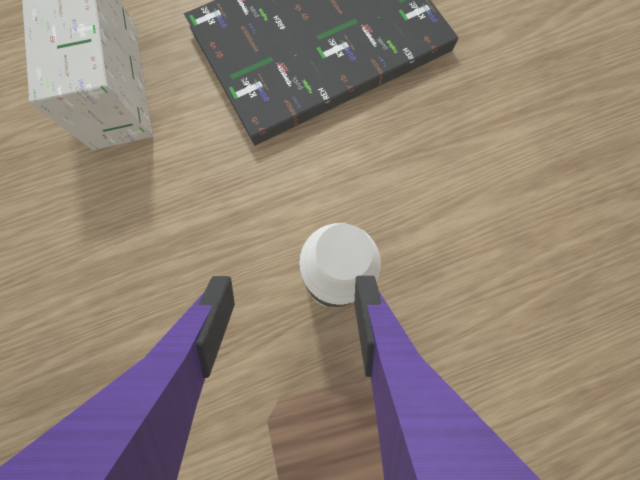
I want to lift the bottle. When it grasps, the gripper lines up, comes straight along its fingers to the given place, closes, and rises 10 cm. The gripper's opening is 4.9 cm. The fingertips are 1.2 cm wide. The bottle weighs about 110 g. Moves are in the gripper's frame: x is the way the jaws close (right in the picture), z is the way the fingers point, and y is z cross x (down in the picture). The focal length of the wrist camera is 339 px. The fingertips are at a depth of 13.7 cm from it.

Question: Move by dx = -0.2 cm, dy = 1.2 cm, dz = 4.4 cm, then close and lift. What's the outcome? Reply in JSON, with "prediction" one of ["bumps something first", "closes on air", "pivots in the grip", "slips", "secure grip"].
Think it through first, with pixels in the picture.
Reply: Open fingertips: [250, 261] and [341, 260]
Their height above the table: 9.2 cm
Way in: a finger hits the bottle at [345, 279].
Answer: {"prediction": "bumps something first"}
